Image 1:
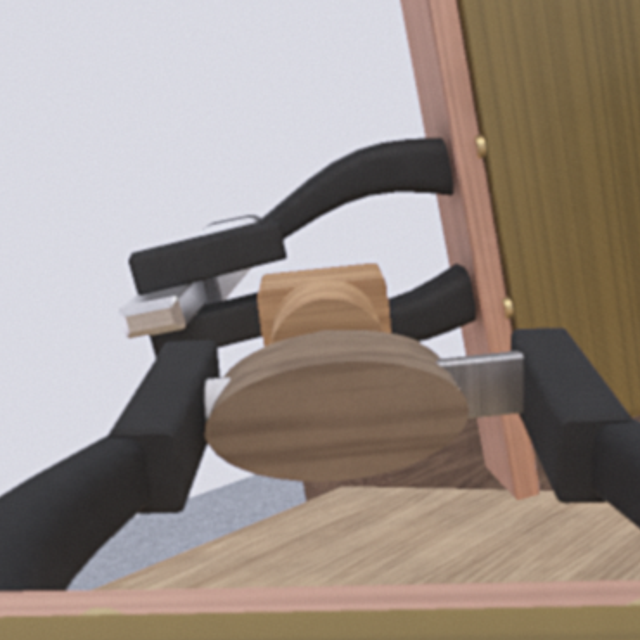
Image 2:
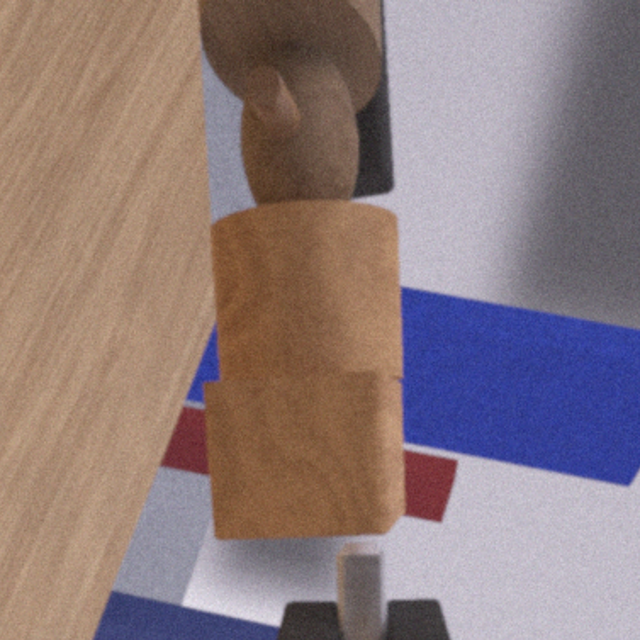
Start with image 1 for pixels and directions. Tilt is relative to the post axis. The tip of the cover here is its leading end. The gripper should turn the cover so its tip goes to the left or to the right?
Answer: So the tip goes to the right.
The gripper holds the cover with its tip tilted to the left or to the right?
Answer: The tip is tilted to the left.
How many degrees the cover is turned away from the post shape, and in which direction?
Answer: 6.9° clockwise
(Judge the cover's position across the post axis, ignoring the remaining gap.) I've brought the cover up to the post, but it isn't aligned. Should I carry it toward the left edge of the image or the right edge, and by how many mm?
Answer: The left edge, 34.1 mm
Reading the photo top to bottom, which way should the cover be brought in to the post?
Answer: Toward the bottom
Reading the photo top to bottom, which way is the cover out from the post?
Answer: Toward the top
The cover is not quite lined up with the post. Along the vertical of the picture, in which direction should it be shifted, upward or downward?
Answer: Downward
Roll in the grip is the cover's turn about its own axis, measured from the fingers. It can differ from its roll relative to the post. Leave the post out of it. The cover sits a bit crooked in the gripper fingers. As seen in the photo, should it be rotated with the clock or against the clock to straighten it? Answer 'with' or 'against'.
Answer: with
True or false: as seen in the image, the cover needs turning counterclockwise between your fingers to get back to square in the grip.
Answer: False
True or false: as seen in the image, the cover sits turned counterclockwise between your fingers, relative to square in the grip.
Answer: True
